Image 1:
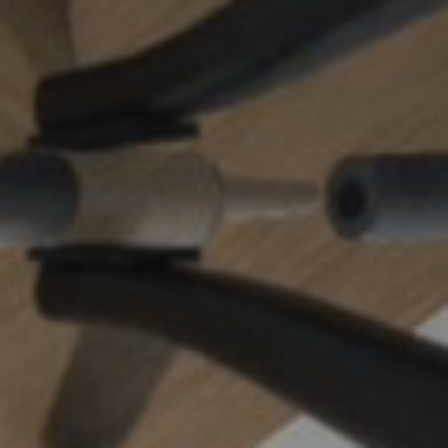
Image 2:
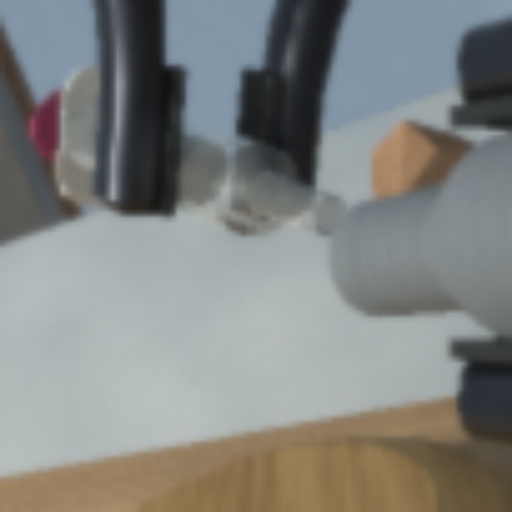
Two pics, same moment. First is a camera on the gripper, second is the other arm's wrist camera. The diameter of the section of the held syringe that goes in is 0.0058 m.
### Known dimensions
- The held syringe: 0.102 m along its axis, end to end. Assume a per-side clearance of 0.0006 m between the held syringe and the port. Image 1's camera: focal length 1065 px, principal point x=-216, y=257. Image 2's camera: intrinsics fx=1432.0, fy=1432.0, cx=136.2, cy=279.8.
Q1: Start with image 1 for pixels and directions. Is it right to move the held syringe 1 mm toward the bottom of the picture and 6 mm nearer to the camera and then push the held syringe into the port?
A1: Not yet. That move goes the wrong way. Tilt the held syringe's tail end 2.3° toward the bottom of the picture and 15.4° further from the camera, pivoting on its leading end. Move the held syringe 1 mm toward the bottom of the picture and 6 mm further from the camera. Then slide it straight in.
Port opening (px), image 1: x=349, y=199
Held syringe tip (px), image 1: x=305, y=198
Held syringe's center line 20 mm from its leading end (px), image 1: x=193, y=197
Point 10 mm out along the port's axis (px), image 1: x=285, y=203
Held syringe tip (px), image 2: x=330, y=215
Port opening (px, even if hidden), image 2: x=377, y=258
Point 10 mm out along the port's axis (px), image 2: x=330, y=265
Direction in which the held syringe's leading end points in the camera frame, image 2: [0.34, 0.20, -0.92]
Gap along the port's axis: 11 mm
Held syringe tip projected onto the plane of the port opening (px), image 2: x=379, y=205
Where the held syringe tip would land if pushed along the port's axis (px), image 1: x=376, y=194
